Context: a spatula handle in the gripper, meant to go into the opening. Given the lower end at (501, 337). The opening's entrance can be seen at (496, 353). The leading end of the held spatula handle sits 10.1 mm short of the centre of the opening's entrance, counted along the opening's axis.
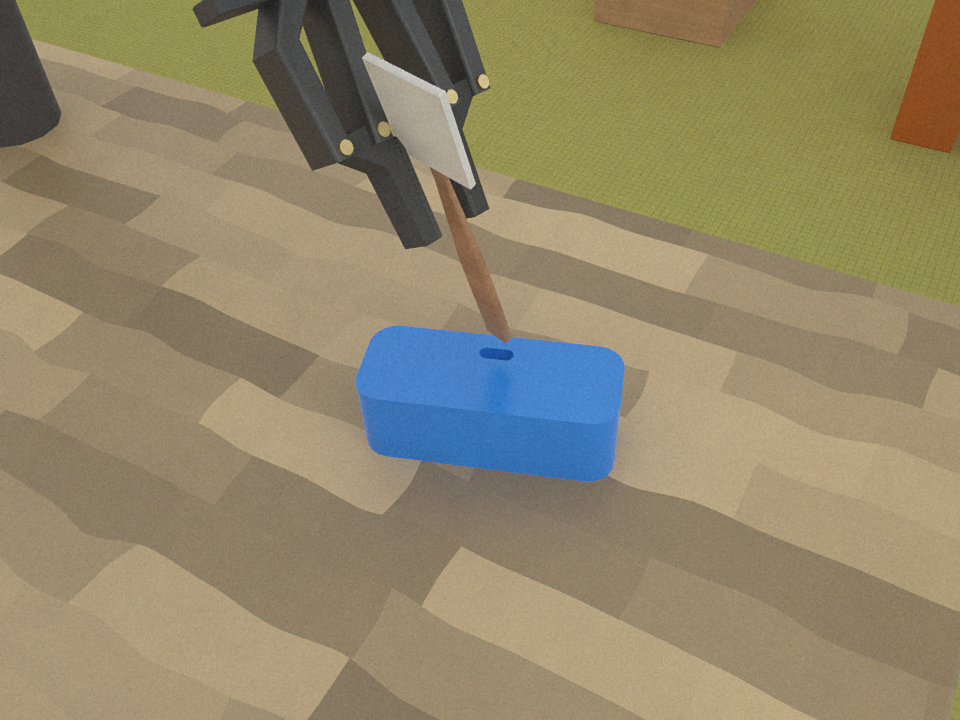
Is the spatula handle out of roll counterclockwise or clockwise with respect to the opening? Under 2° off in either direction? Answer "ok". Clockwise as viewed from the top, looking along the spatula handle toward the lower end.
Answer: clockwise

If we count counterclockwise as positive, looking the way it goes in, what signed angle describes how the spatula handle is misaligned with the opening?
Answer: -32°

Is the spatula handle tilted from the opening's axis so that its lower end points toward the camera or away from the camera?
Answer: away

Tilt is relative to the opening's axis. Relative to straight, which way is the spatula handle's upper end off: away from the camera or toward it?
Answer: Its upper end is off toward the camera.

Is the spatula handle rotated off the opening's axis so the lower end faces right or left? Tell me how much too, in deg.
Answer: right, 10°
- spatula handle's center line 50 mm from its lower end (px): (475, 270)
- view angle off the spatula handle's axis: 31°
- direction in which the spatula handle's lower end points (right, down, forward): [0.20, 0.46, 0.87]
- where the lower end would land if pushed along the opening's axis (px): (501, 354)
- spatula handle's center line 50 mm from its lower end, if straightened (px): (497, 241)
